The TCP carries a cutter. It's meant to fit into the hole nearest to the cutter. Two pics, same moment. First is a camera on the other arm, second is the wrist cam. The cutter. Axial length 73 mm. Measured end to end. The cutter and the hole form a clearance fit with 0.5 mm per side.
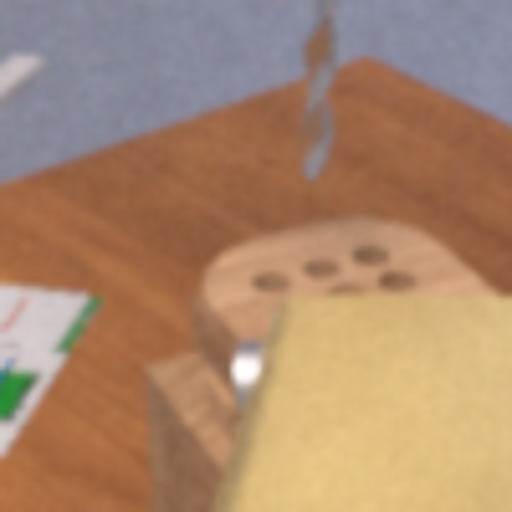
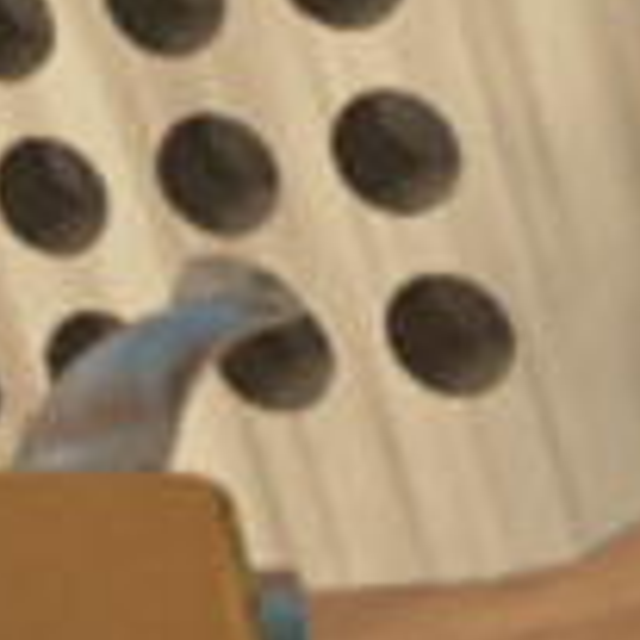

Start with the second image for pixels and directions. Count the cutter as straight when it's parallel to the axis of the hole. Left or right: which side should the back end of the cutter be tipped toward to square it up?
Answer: Right
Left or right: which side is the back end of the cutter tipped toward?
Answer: Left
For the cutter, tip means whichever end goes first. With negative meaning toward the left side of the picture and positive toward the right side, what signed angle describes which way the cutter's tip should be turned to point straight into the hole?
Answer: -3°
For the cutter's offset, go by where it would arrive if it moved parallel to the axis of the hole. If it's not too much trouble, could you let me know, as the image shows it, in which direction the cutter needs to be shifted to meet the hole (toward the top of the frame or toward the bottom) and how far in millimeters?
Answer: Toward the bottom of the frame, 1.6 mm
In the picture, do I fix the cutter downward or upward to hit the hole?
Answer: Fix it downward in the picture.
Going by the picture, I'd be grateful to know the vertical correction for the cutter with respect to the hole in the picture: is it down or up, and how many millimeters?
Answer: Down, 1.6 mm
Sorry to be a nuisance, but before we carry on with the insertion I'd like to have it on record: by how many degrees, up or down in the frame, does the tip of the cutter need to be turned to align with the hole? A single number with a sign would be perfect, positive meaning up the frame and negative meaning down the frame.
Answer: -3°
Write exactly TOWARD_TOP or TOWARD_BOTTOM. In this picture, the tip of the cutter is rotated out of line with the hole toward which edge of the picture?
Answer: TOWARD_TOP
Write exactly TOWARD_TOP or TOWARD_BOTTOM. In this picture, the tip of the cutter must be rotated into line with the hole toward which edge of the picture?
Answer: TOWARD_BOTTOM
